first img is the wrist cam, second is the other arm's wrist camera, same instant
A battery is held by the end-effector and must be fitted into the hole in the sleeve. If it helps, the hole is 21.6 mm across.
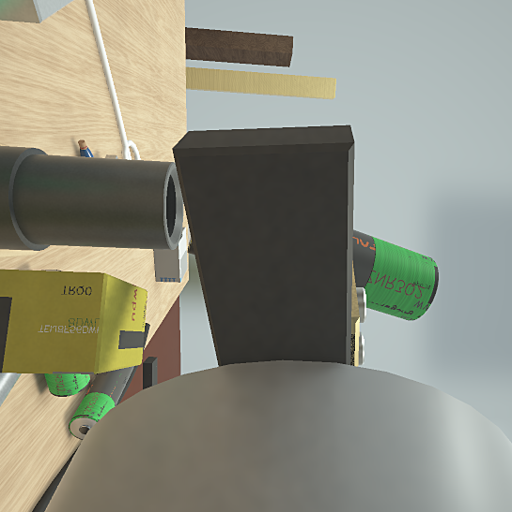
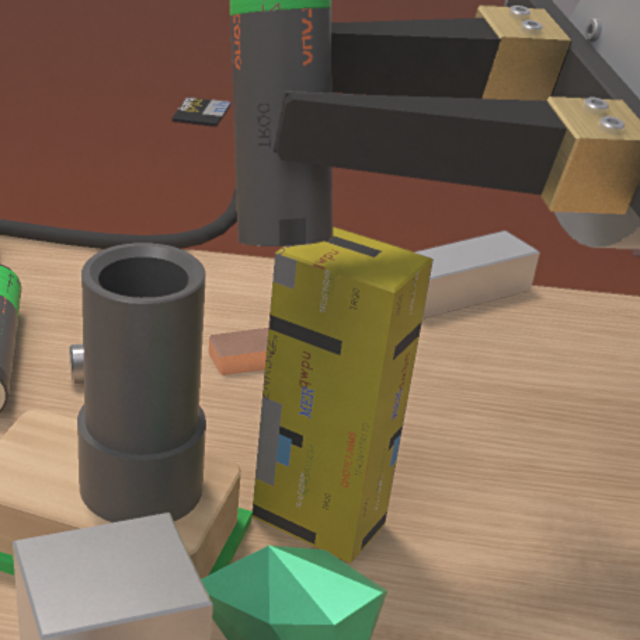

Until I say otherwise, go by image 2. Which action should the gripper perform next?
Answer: Swing the battery's tail end 5° to the right and 19° toward the viewer, pivoting on its tip. Move the battery 3.20 cm to the left and 0.69 cm away from the viewer. Then guide it straight in.
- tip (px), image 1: (198, 215)
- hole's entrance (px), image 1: (175, 206)
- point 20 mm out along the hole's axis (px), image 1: (234, 209)
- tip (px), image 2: (285, 240)
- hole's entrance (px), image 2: (143, 270)
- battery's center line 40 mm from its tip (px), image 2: (281, 52)
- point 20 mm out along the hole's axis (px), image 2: (144, 192)
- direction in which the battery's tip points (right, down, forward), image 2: [0.06, 0.96, 0.28]
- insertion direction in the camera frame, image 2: [0.00, 0.81, 0.58]
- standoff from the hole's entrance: 1.31 cm
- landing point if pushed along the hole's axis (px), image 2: (280, 291)
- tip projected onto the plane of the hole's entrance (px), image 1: (147, 212)
